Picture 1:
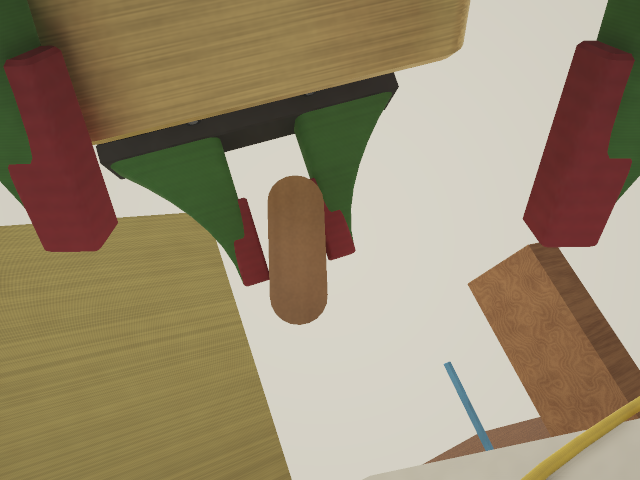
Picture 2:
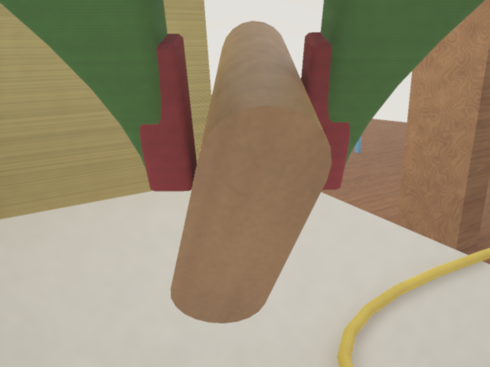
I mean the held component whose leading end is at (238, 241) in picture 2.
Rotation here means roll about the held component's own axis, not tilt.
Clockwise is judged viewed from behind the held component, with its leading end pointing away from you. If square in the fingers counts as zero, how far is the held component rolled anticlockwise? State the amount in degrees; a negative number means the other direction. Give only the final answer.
15
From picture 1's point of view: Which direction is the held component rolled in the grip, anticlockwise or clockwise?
Clockwise
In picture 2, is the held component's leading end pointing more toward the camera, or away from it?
Toward
